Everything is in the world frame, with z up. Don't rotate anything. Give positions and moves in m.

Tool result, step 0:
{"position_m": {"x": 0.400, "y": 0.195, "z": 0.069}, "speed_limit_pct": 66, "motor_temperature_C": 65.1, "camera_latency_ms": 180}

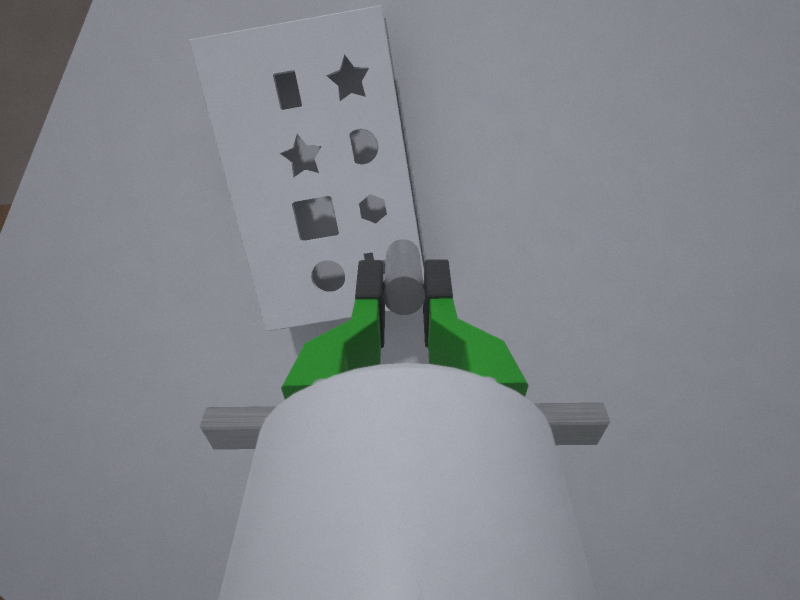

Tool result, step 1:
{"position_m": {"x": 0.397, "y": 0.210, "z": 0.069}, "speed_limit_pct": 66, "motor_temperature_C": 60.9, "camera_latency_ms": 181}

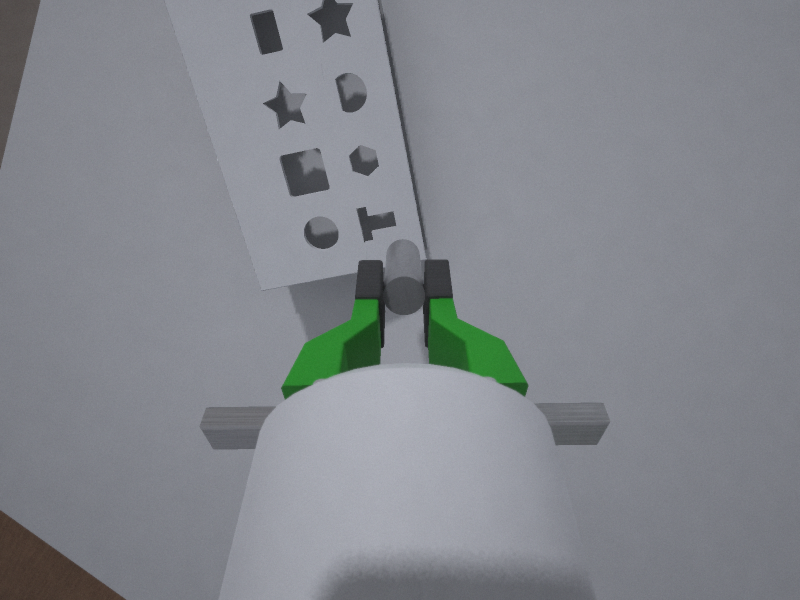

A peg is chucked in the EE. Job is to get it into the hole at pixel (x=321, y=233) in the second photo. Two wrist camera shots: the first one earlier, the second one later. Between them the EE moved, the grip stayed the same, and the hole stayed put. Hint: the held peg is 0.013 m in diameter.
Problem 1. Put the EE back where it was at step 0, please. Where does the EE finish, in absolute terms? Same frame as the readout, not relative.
{"x": 0.400, "y": 0.195, "z": 0.069}

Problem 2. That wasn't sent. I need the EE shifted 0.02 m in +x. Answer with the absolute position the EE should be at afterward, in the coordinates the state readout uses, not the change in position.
{"x": 0.417, "y": 0.210, "z": 0.069}
